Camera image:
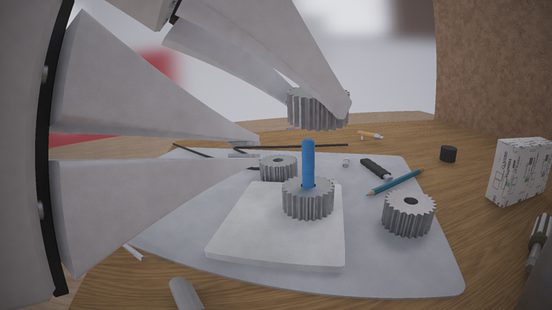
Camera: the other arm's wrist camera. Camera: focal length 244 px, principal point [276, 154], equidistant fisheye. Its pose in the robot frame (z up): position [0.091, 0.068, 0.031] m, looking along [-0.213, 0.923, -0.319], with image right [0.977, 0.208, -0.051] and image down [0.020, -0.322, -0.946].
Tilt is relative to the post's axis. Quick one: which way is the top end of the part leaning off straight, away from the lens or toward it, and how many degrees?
Toward the lens, 9°

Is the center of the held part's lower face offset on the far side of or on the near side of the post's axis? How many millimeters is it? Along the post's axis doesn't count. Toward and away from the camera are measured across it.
Can't tell exactly from this view: probably between 15.0 mm to the near side and 2.0 mm to the near side. I'd look again from closer, or from another side.

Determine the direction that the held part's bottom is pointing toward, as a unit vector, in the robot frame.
[-0.03, 0.15, -0.99]

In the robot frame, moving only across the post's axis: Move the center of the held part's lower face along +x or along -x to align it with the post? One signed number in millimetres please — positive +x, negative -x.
-8.8

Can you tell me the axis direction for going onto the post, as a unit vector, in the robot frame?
[0.00, 0.00, -1.00]

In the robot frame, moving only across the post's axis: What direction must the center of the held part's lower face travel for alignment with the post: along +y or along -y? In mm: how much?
Can't tell exactly from this view: somewhere between 1.0 mm +y and 14.0 mm +y. A closer look or another angle would help.

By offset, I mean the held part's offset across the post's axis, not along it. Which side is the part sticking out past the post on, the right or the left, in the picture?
right

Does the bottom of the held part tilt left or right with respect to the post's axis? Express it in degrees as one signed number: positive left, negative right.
1
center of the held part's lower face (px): [317, 120]
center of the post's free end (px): [308, 139]
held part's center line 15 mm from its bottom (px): [318, 101]
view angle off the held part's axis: 71°
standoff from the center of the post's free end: 18.0 mm
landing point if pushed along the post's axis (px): [318, 142]
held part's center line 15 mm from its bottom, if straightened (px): [317, 101]
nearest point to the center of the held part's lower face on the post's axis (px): [307, 118]
